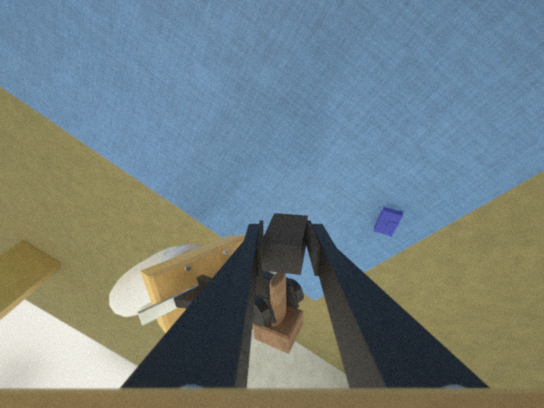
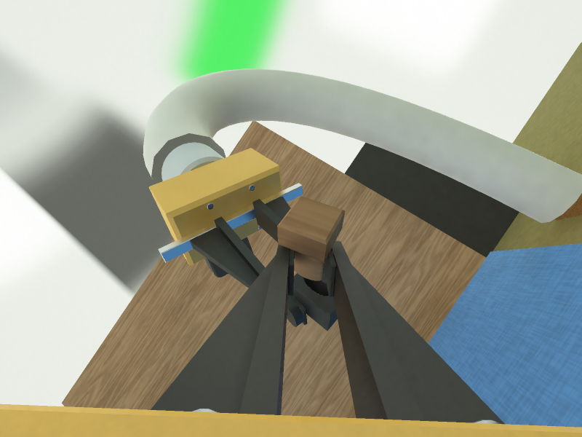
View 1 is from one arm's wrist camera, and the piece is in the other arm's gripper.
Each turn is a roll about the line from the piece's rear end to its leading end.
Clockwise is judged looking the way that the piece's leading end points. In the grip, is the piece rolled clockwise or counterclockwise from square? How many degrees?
clockwise, 25 deg

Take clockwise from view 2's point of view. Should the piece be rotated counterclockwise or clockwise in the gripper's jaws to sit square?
counterclockwise
